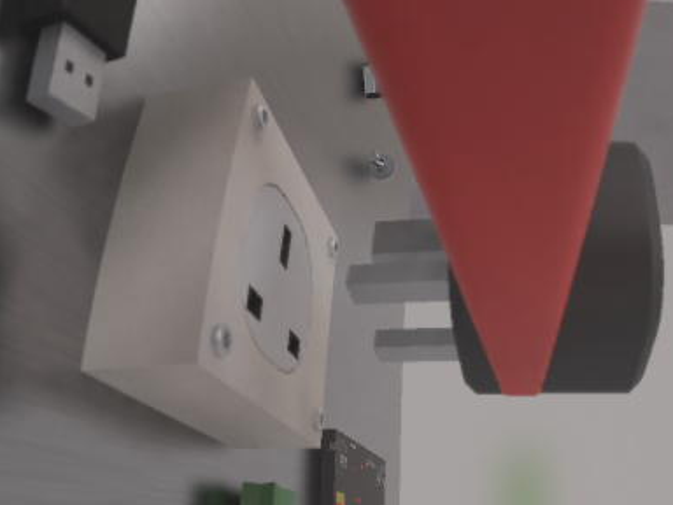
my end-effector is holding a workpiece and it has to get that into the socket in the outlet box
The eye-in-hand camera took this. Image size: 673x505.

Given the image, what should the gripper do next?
Twist the workpiece 9° counterclockwise, as seen from its back end. Then slide it straight in.
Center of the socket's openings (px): (281, 280)
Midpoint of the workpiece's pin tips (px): (369, 275)
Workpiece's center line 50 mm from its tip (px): (635, 270)
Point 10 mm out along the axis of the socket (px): (329, 277)
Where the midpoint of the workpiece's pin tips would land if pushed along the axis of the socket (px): (281, 280)
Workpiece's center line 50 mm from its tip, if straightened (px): (635, 271)
